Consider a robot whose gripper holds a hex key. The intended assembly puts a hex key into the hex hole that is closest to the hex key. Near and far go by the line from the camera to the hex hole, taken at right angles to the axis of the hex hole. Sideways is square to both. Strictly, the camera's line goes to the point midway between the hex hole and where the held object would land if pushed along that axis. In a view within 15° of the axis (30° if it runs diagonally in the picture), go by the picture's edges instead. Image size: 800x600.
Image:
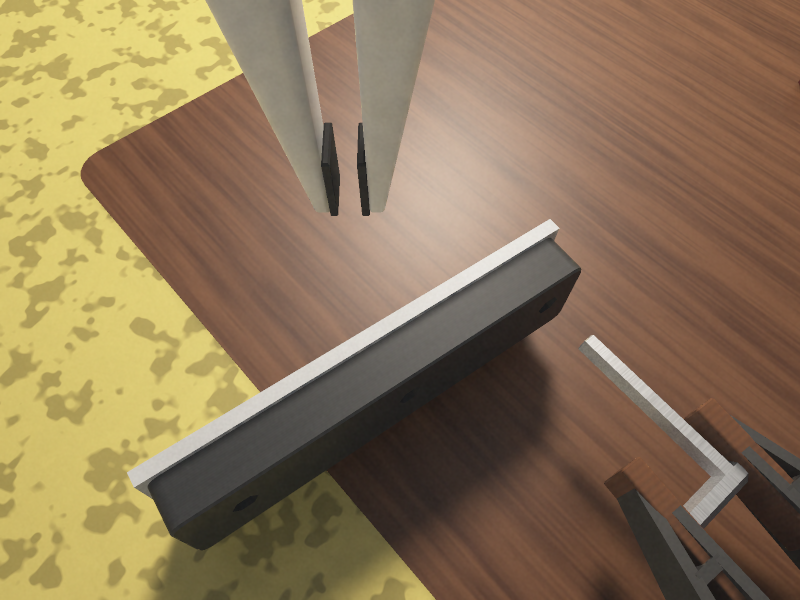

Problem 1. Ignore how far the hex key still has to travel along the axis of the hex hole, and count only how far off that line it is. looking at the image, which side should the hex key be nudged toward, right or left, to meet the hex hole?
left

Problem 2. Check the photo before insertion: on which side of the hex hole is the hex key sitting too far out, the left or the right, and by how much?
The right, 0.9 mm

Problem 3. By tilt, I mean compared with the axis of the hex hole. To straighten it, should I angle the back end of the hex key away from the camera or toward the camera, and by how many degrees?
Toward the camera, 2 degrees

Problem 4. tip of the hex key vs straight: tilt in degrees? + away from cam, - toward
-2°

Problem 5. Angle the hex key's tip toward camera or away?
away

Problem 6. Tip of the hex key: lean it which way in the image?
Right

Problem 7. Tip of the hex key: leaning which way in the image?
Left
